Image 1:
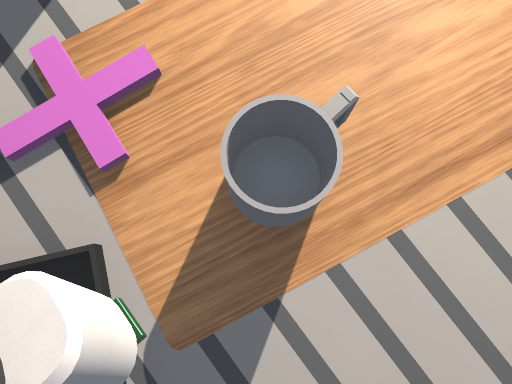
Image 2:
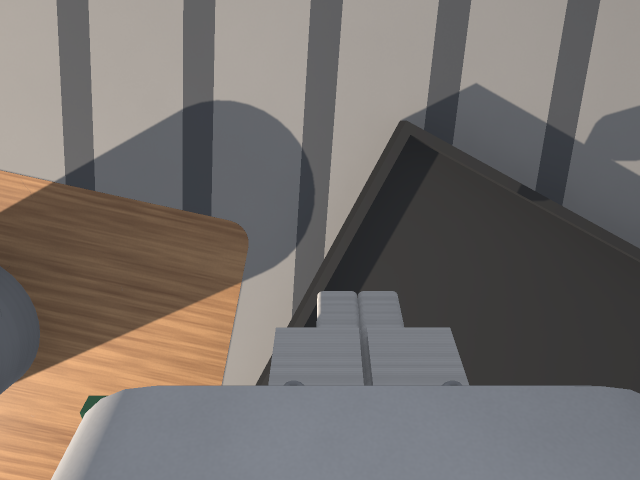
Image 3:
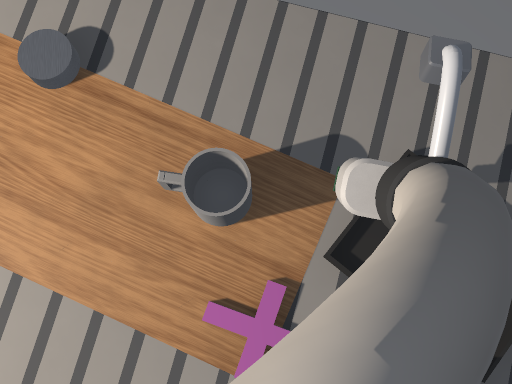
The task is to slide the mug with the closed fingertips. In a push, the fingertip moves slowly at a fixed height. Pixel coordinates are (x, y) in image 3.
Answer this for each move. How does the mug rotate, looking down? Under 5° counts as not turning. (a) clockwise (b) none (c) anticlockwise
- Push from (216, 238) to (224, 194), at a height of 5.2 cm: c
